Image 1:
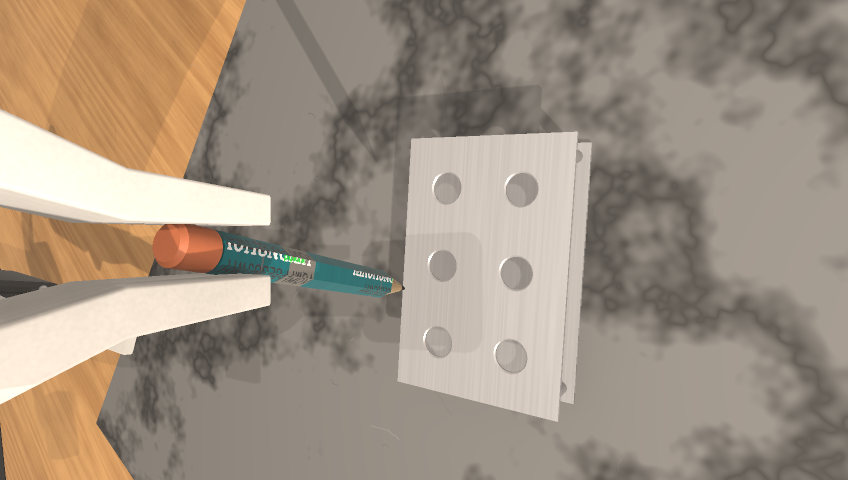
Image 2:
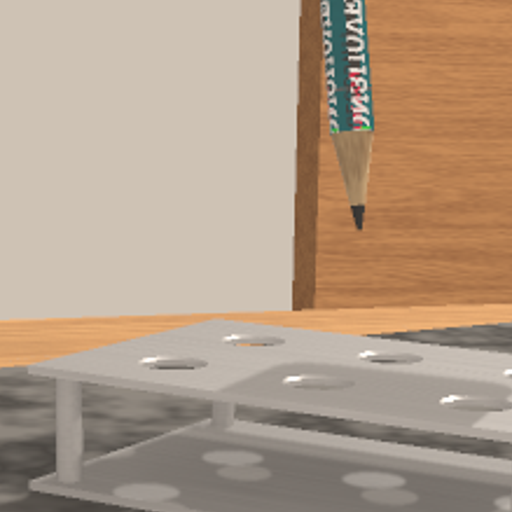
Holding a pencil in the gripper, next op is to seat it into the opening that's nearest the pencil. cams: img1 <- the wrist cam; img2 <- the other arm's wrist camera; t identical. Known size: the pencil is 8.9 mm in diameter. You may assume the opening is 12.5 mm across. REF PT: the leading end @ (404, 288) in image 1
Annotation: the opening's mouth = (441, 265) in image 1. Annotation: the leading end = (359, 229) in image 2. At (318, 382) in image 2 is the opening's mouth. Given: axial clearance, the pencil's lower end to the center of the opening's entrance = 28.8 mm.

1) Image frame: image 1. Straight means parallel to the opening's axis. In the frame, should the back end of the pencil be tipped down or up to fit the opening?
down
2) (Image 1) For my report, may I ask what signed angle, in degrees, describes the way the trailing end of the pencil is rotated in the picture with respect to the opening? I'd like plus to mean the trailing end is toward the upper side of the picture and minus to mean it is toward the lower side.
+9°
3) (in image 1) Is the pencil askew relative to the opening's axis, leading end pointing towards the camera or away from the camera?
away
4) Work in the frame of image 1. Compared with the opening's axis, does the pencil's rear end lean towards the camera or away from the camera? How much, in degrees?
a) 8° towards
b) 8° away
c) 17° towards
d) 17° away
a
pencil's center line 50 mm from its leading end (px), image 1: (324, 273)
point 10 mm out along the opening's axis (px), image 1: (429, 266)
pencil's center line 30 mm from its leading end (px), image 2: (346, 61)
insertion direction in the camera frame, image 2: [-0.04, 0.97, 0.26]
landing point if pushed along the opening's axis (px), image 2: (353, 386)
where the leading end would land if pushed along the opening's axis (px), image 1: (442, 282)
